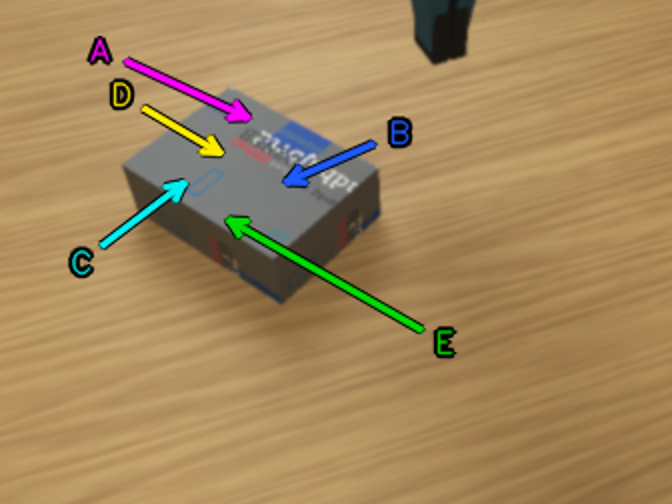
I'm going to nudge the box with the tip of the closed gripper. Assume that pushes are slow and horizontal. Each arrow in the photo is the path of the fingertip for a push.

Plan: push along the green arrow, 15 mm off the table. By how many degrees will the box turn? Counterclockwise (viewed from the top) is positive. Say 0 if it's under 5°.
-31
